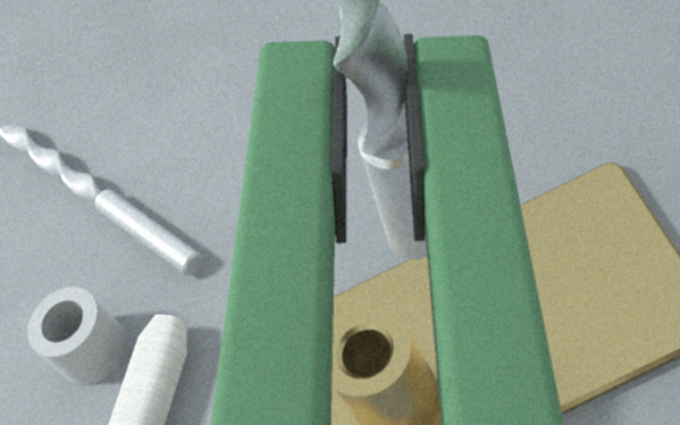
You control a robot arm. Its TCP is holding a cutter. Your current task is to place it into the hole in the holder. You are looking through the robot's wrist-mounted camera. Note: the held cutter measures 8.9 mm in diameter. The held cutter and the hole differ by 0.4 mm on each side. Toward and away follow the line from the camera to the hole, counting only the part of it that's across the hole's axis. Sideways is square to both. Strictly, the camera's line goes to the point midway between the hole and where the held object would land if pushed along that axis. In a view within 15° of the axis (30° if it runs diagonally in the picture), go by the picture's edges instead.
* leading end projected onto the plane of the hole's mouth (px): [471, 345]
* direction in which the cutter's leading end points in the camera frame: [0.15, 0.50, 0.85]
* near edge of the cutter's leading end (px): [426, 253]
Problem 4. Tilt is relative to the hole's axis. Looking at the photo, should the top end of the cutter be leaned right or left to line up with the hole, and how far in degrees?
Left, 4°
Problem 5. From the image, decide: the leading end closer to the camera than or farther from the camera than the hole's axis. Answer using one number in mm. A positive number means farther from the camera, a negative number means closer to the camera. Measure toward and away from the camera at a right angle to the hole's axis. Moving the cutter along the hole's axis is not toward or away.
-10.8
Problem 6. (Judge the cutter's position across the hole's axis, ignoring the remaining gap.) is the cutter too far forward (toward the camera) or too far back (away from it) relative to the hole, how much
too far forward, 10.8 mm
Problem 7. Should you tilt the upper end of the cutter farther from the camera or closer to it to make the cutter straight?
farther
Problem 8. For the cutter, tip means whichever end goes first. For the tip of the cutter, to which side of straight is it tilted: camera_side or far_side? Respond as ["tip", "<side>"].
["tip", "far_side"]
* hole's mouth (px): [364, 350]
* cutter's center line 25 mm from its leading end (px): [397, 165]
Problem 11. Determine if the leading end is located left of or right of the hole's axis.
right
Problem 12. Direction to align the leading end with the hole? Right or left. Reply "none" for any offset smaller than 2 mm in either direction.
left
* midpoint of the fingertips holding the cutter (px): [374, 68]
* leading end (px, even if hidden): [415, 235]
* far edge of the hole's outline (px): [353, 331]
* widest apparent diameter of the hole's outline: 51 px
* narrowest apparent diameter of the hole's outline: 44 px
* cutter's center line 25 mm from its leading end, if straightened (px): [370, 148]
